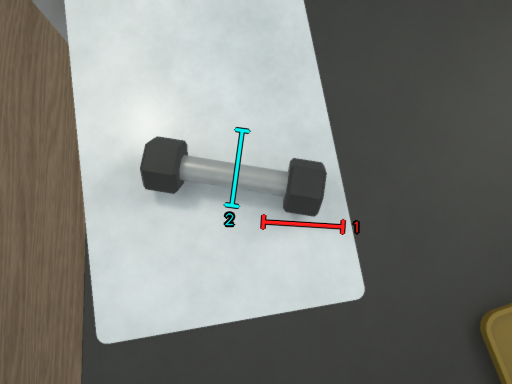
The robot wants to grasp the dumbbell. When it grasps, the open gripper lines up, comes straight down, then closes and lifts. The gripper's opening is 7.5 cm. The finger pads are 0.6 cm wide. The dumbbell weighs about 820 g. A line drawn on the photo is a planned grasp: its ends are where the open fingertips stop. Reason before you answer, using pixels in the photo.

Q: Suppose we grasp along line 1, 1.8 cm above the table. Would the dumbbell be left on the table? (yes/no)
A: Open fingertips: [263, 221] and [342, 226]
Way in: clear.
Between the pads: nothing. They close 0.4 cm to the side of it.
Answer: yes
